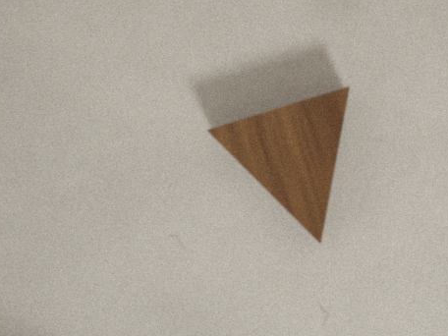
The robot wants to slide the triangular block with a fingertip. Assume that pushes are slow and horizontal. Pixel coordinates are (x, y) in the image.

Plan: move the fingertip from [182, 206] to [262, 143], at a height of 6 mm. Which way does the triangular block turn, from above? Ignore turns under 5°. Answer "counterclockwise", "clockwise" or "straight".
clockwise
